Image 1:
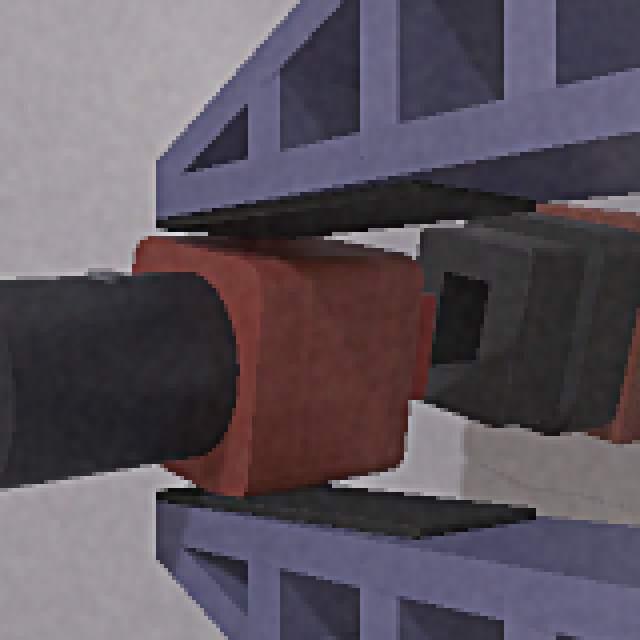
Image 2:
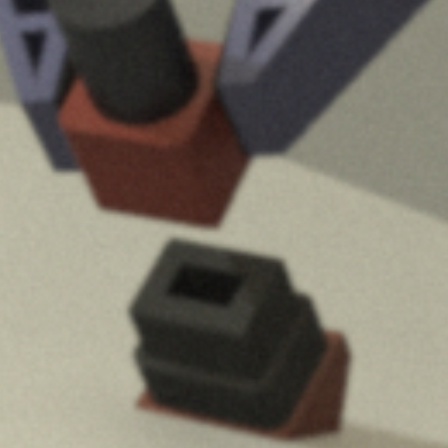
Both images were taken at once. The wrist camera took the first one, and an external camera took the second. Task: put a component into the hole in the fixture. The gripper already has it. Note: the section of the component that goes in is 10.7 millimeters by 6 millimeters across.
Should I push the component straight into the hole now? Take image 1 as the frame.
Not yet. Tilt the component's rear end 3 degrees closer to the camera, pivoting on its tip. Turn it 2 degrees clockwise, as seen from its rear end. Move the component 1.2 mm up in the image and 3.6 mm farther from the camera. Then slide it straight in.

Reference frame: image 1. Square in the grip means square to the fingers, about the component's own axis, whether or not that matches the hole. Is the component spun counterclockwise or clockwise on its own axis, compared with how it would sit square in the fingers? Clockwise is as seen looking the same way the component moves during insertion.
Clockwise

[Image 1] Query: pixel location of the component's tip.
[410, 340]

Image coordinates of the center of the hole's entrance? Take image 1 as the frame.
[458, 325]

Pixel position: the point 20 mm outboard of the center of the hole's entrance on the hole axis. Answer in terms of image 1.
[335, 334]

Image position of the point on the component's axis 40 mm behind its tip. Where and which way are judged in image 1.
[72, 377]

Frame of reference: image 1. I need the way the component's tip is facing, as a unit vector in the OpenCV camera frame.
[0.80, -0.08, 0.59]

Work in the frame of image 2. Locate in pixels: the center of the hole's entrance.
[205, 285]

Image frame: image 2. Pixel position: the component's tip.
[194, 209]

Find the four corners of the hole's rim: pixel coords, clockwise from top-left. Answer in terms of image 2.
[182, 262], [246, 275], [228, 307], [163, 294]

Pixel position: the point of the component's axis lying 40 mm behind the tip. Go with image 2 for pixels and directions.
[122, 31]

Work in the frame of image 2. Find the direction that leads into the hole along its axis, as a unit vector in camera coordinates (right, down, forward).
[0.28, 0.66, 0.70]

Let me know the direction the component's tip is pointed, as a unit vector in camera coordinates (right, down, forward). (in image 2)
[0.27, 0.61, 0.74]

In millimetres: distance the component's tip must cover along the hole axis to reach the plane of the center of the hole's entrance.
12.8 mm

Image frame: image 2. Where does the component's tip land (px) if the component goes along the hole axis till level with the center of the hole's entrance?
[216, 266]

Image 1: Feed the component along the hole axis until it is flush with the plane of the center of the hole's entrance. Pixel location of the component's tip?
[486, 334]

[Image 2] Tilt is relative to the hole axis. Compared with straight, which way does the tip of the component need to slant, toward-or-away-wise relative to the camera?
Toward the camera

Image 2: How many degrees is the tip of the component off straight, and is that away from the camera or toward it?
3°, away from the camera
